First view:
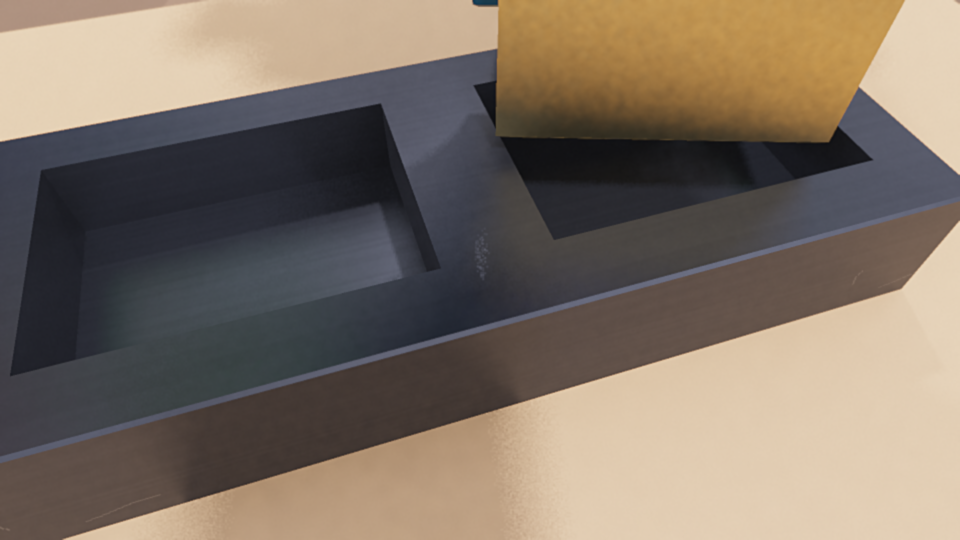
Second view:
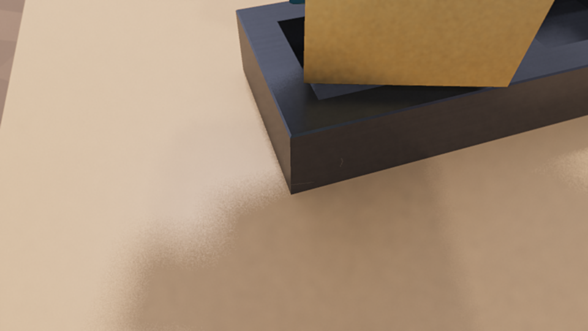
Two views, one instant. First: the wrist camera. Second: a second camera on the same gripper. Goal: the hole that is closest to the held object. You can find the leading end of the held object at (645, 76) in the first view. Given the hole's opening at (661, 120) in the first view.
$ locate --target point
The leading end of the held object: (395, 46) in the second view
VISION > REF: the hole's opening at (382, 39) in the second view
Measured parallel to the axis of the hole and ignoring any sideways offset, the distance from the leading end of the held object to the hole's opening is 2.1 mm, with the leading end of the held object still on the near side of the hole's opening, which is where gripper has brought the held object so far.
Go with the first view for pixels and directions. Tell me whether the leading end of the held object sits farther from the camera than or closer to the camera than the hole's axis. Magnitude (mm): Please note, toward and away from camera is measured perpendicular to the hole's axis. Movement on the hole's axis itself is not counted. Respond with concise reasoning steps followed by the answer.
The first view: lower end at (645, 76), hole at (661, 120)
The second view: lower end at (395, 46), hole at (382, 39)
Let g be the gap along the axis, d the offset away from the first view's camera, and s the offset to the right in the first view
s ≈ -3.0 mm
In the first view it looks 4.5 mm out along the axis: 0.8 g + 0.6 d + 0.01 s = 4.5
In the second view it looks -0.9 mm out along the axis: 0.84 g - 0.54 d + 0.03 s = -0.9
Solving: g = 2.1 mm, d = 4.8 mm
=> farther, 4.8 mm
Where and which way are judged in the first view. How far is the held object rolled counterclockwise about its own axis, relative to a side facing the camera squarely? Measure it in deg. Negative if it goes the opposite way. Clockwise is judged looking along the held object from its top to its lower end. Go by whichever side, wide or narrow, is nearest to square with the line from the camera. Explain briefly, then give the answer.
Across its lower end, its midline runs from (502, 74) to (789, 78)
Square to the camera, that would run from (507, 53) to (794, 101)
So it's rolled about 15° counterclockwise
=> +15
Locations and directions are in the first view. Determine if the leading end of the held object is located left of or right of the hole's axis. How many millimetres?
left, 3.0 mm
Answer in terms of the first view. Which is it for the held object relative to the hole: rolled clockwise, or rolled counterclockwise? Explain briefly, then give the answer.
Across its lower end, its midline runs from (502, 74) to (789, 78)
Matched to the hole, that would run from (510, 103) to (769, 50)
So it's rolled about 20° clockwise
=> clockwise
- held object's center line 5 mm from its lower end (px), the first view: (654, 37)
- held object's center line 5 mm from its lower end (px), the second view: (400, 22)
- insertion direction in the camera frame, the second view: [0.00, 0.62, 0.78]
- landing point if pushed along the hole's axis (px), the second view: (393, 55)
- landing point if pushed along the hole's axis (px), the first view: (641, 91)
